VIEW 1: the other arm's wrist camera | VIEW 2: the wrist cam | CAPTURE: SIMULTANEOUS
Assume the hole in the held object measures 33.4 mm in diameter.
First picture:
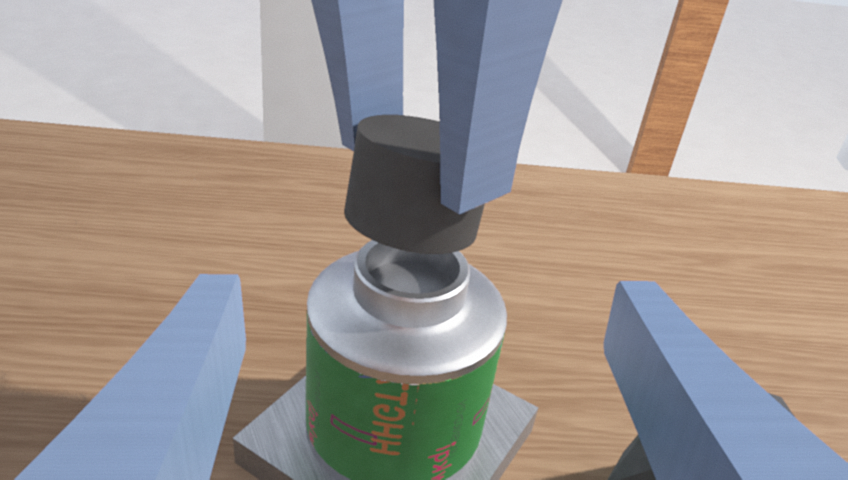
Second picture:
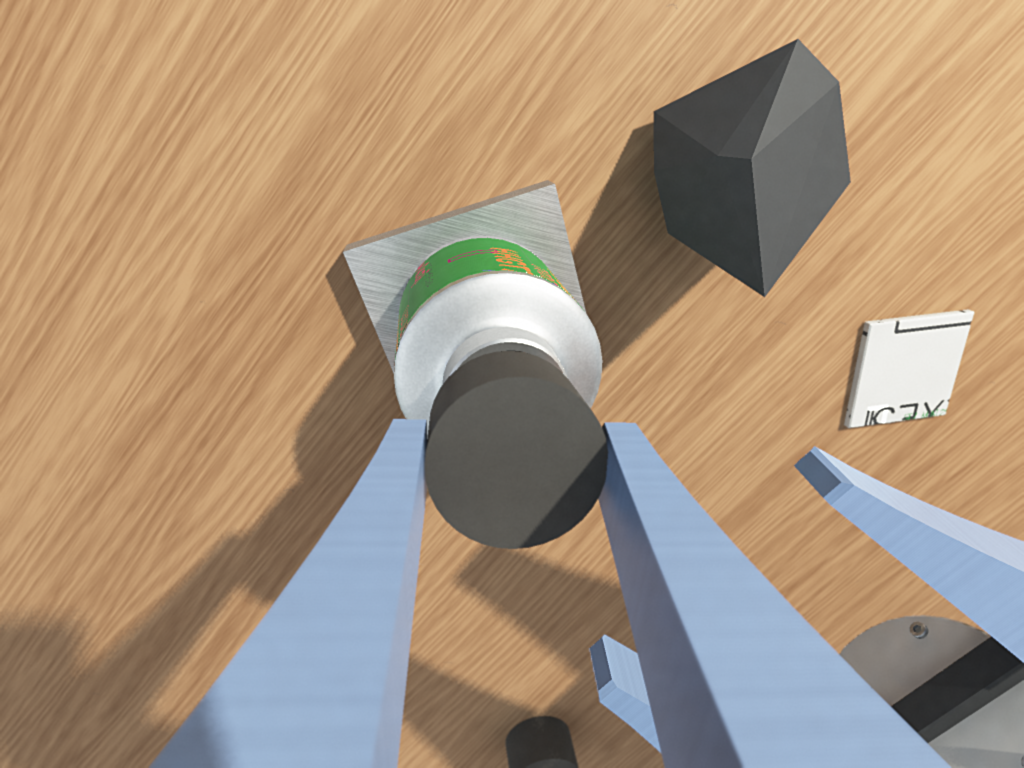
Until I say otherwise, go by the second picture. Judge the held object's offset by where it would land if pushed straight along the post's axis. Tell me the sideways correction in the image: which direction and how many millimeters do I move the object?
Right, 2 mm
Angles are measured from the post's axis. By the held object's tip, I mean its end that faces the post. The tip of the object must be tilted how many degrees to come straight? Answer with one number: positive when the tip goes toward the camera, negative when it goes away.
+9.8°
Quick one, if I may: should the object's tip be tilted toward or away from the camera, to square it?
Toward
